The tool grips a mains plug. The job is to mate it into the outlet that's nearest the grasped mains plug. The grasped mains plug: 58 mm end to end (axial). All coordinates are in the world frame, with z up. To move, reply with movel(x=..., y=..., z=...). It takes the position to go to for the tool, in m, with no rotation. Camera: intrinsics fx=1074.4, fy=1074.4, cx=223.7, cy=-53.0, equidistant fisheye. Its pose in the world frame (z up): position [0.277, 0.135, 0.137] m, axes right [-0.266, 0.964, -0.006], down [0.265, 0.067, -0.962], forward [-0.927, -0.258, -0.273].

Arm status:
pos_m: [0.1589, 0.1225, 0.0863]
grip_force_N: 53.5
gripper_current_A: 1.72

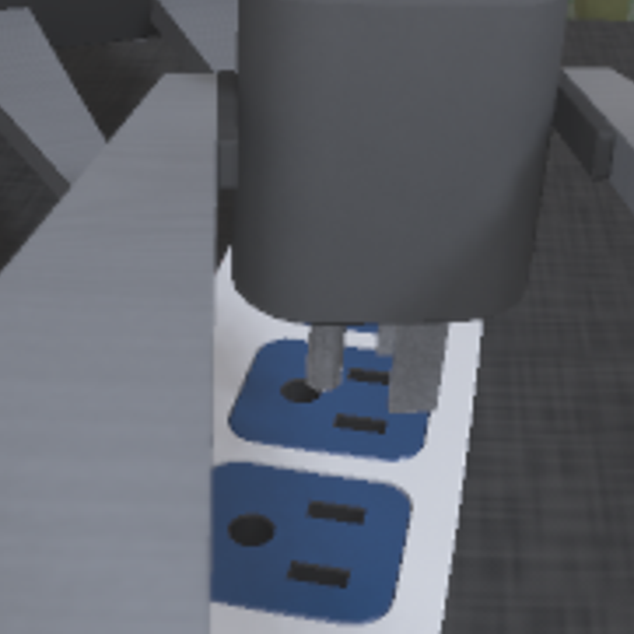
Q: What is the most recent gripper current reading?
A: 1.72 A
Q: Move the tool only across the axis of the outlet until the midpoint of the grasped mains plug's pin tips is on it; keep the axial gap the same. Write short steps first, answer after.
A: Now at [0.1589, 0.1225, 0.0863]
Move by [0.0086, -0.0077, 0.0000]
x: 0.1589 + 0.0086 = 0.1675
y: 0.1225 - 0.0077 = 0.1148
z: 0.0863 + 0.0000 = 0.0863
=> movel(x=0.1675, y=0.1148, z=0.0863)
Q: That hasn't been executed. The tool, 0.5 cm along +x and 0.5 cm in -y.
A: movel(x=0.1639, y=0.1175, z=0.0863)
